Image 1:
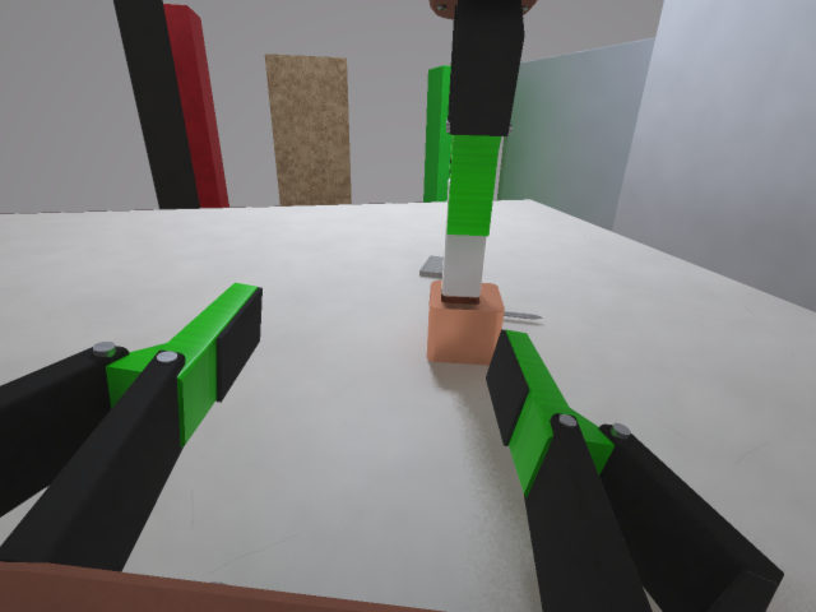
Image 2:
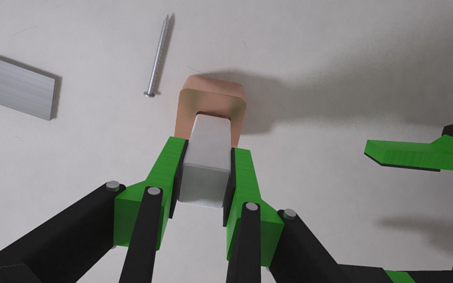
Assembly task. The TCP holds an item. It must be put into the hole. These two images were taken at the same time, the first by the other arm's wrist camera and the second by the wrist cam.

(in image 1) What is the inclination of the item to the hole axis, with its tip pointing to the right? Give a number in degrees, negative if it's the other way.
0

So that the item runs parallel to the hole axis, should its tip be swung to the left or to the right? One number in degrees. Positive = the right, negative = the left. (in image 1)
0

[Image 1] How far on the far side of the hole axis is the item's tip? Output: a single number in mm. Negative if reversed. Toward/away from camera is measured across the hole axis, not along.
0.0
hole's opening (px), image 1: (459, 295)
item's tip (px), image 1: (460, 290)
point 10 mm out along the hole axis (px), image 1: (461, 281)
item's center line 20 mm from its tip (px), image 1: (462, 260)
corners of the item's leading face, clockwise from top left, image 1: (443, 283), (476, 284), (478, 297), (443, 295)
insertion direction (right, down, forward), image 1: [-0.02, 0.91, 0.42]
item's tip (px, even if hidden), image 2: (211, 131)
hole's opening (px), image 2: (211, 129)
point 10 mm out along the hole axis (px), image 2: (210, 135)
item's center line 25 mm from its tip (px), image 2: (208, 148)
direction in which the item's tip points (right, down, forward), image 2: [0.01, -0.43, 0.90]
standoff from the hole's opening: 4.0 mm
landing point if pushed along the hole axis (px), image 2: (211, 129)
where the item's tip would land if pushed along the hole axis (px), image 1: (459, 295)
